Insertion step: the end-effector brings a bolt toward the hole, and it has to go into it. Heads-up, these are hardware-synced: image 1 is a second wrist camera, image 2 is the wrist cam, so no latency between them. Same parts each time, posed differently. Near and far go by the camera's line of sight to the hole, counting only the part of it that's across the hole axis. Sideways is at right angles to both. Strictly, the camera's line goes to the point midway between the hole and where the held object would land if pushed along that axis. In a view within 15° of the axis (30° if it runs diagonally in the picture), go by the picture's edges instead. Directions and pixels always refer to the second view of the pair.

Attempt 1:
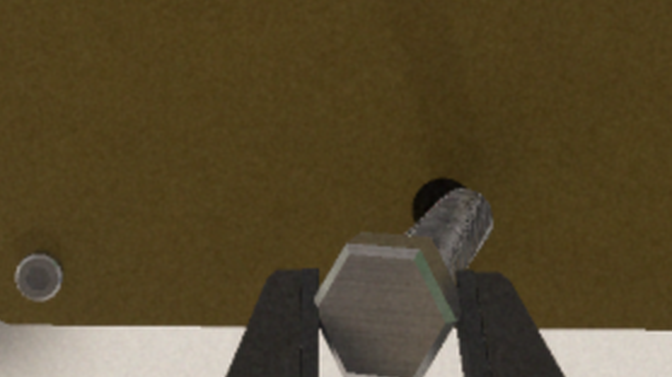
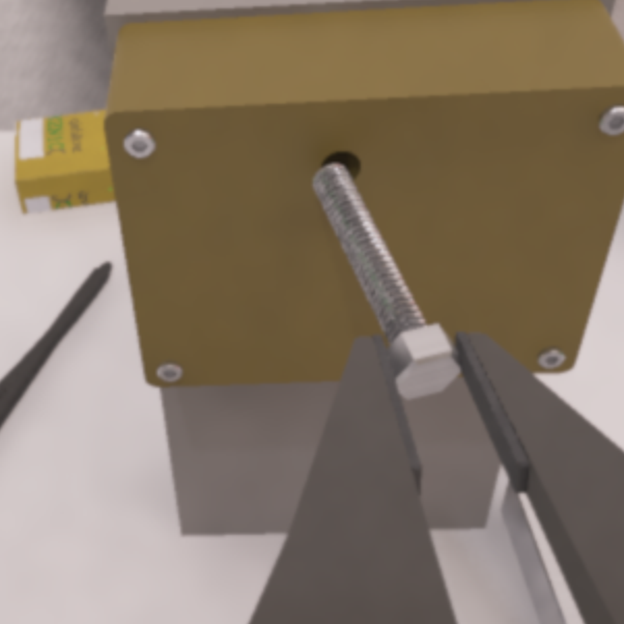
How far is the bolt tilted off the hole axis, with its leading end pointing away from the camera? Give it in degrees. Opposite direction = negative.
-11

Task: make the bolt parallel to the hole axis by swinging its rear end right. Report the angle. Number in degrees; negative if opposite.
-14

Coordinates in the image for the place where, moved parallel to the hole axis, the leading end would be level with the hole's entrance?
(328, 168)

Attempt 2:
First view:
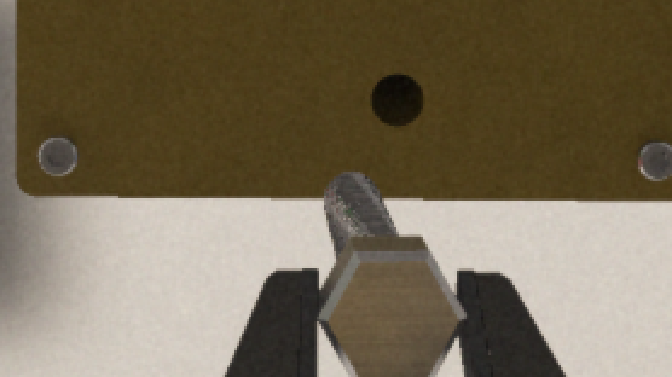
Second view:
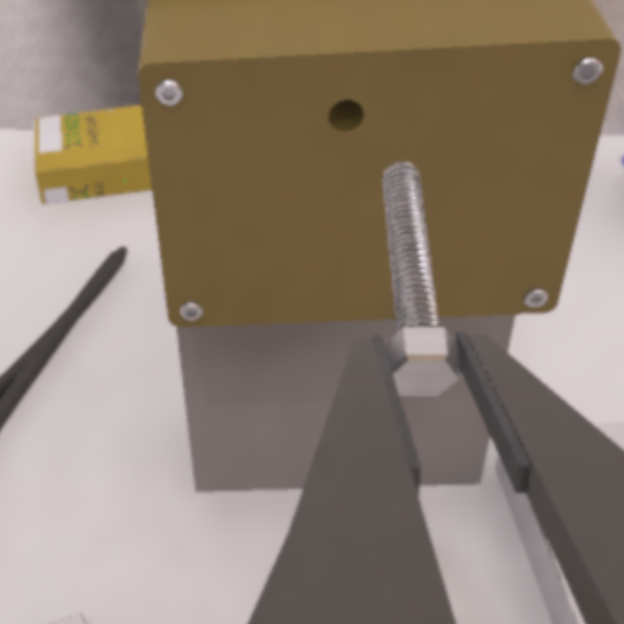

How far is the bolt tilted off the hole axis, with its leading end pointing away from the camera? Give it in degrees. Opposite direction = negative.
-7

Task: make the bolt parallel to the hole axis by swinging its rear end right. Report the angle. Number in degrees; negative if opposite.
+4

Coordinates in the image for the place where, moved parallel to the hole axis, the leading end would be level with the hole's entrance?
(382, 95)

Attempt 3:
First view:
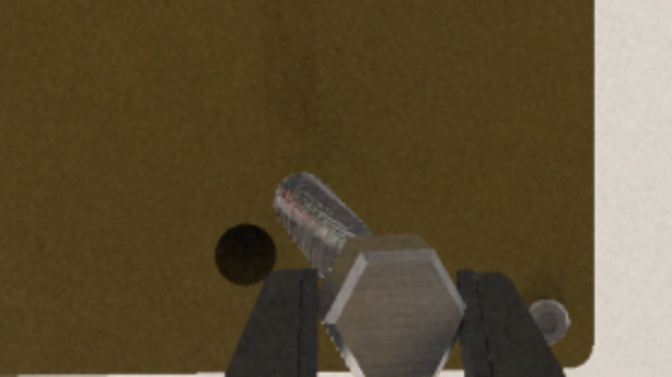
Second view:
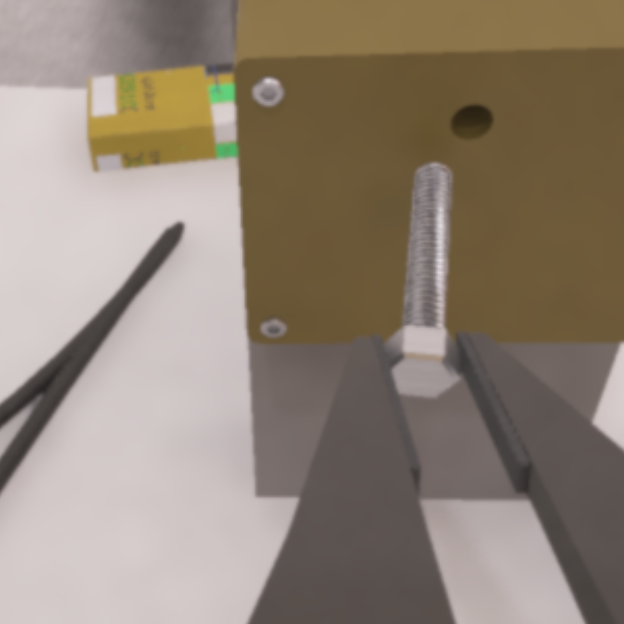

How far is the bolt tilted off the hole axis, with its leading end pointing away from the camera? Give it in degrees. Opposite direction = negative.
-2

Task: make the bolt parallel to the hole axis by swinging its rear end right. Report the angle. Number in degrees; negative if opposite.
+9

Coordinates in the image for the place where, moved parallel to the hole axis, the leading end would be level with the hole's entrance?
(430, 159)

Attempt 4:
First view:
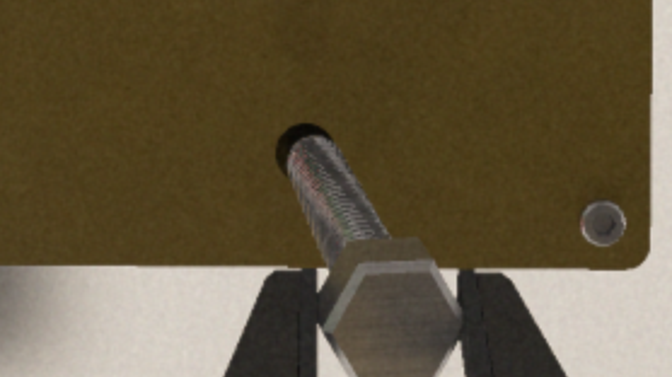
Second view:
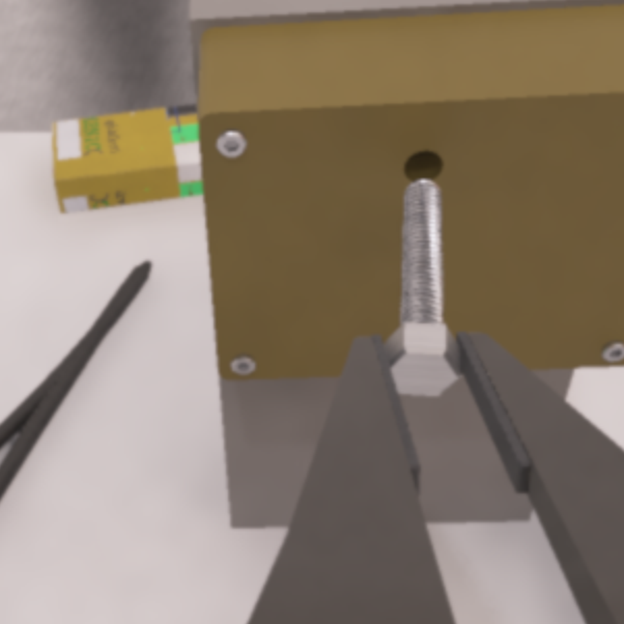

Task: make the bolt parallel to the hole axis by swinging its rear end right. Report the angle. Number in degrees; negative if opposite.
+8

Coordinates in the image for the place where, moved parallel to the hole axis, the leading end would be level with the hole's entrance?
(417, 171)
